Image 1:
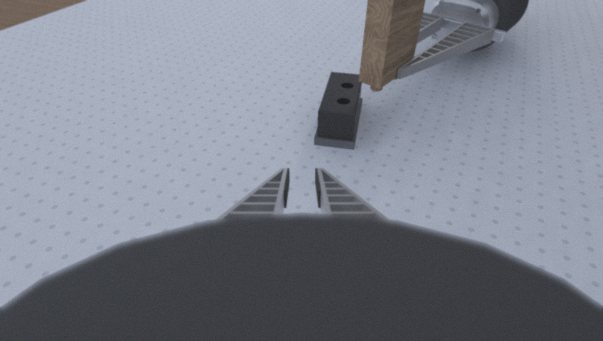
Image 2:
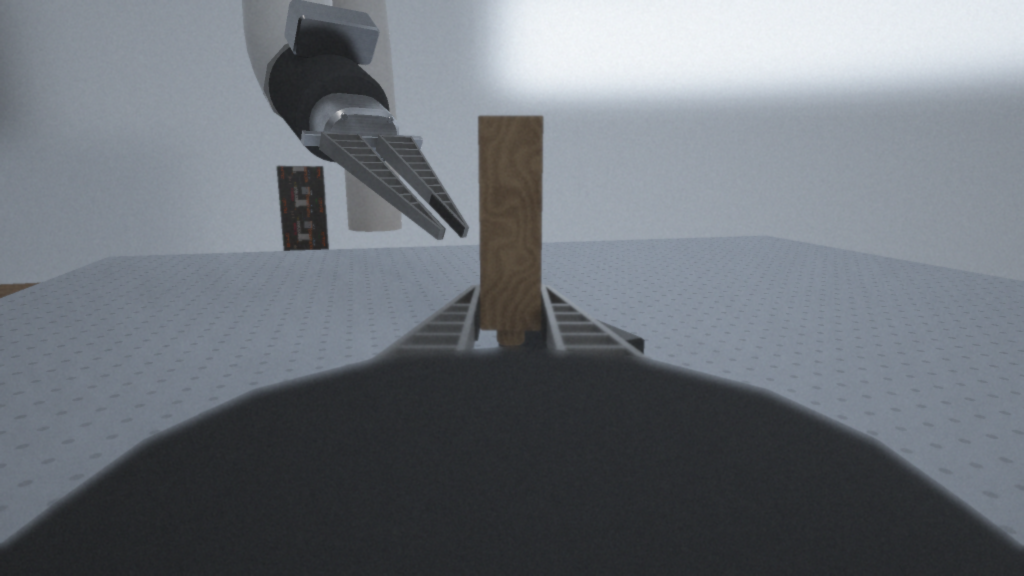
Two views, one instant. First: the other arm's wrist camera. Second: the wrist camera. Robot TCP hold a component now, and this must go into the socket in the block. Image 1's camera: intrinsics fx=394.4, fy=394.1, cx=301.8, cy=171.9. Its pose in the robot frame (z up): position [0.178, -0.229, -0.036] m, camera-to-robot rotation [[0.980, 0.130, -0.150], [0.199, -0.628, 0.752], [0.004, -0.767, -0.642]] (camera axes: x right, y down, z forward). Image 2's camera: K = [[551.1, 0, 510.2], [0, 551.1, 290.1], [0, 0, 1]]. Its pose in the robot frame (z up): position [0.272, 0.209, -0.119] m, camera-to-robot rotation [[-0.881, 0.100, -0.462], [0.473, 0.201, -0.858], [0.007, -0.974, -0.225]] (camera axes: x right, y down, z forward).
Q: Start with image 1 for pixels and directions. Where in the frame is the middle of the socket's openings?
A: (345, 93)

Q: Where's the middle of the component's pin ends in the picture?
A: (384, 83)

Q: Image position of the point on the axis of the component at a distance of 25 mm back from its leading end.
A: (389, 51)

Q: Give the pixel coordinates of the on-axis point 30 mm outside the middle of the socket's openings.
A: (348, 54)

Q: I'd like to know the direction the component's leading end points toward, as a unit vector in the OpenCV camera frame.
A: [-0.01, 0.77, 0.64]

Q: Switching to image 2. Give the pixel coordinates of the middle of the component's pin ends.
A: (510, 331)

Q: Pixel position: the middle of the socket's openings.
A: (554, 319)

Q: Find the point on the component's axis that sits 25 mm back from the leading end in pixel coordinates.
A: (510, 259)

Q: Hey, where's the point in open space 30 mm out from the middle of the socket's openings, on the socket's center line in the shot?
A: (556, 243)

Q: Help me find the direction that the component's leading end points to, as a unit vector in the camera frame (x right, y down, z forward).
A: [0.00, 0.97, 0.23]

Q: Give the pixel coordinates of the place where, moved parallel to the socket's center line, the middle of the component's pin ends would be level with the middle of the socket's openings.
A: (510, 340)

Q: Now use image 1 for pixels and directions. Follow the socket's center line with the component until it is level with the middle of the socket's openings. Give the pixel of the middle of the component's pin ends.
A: (384, 87)

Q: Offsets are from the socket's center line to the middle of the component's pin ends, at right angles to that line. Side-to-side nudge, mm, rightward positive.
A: -28 mm

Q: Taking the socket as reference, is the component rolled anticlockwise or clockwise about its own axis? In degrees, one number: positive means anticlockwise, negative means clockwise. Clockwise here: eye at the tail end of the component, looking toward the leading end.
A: -28

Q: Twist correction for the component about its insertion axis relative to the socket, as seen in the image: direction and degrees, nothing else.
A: counterclockwise 28°

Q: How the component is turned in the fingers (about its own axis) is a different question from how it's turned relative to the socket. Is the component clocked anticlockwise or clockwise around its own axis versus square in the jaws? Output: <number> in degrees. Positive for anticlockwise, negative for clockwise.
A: 0

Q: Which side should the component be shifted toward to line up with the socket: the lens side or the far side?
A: the lens side

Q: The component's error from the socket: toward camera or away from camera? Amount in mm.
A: Away from camera, 14 mm.

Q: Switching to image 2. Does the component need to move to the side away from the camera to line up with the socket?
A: Yes
